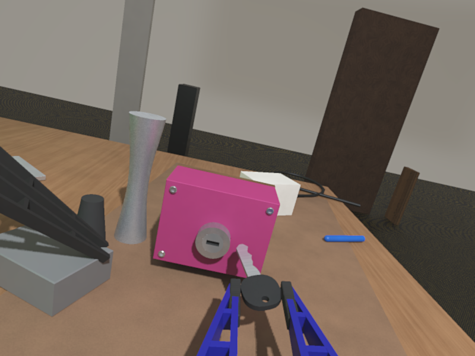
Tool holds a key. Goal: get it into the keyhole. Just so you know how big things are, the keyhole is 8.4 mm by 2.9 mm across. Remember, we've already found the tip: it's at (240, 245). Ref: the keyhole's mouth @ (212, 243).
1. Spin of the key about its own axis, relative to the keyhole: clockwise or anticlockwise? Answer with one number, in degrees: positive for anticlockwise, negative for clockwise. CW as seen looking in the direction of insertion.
10

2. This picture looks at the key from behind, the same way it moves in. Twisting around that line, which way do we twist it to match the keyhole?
Clockwise.

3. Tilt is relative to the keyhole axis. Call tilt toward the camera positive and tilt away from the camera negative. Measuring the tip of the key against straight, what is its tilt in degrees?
+11°

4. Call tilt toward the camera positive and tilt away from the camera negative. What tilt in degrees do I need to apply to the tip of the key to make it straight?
-11°

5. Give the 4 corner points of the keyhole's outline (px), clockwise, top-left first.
(206, 239), (219, 242), (218, 246), (205, 243)

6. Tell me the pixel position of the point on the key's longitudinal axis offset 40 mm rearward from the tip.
(262, 294)

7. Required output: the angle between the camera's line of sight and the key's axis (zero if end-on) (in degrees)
44°

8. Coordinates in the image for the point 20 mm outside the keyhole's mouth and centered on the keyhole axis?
(209, 259)

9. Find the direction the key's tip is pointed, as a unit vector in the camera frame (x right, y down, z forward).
[-0.27, -0.47, 0.84]

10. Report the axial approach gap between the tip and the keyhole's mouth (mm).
0.7 mm

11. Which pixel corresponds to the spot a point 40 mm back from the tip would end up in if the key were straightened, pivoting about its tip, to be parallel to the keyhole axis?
(240, 283)

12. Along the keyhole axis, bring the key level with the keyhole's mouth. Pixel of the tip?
(240, 245)
